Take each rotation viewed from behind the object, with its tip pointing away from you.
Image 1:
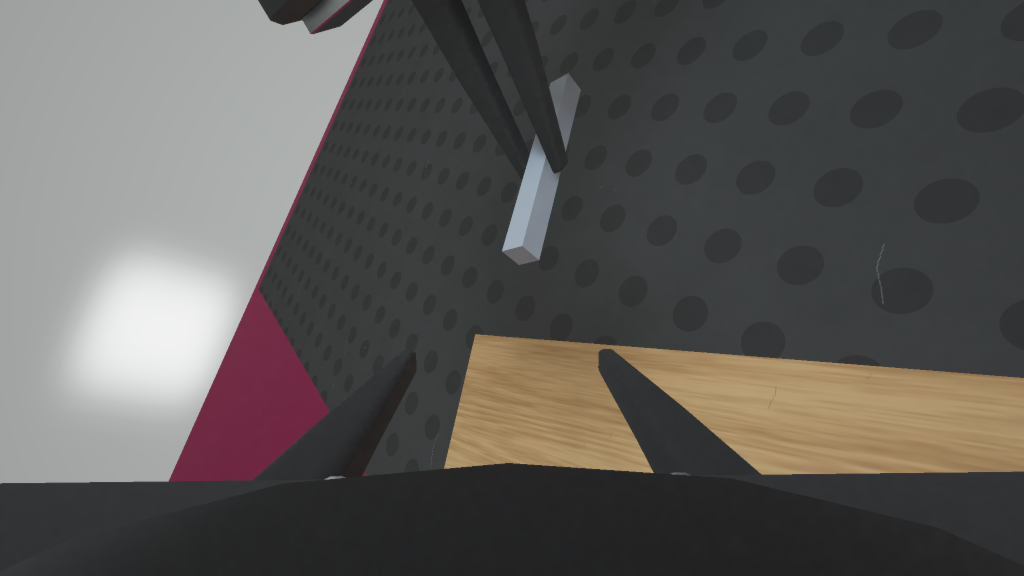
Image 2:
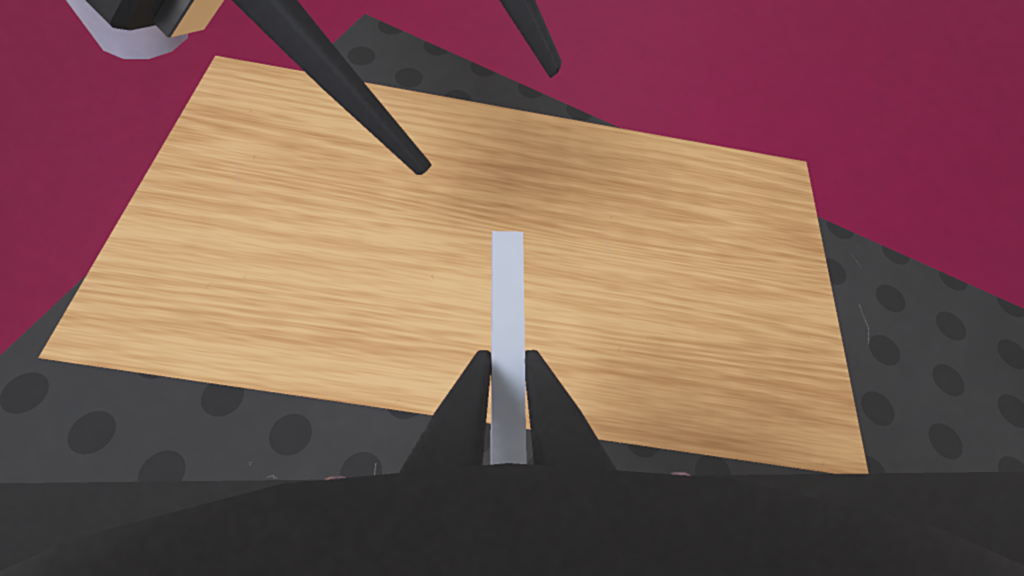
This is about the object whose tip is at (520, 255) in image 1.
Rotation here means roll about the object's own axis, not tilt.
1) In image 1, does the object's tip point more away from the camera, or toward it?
Toward
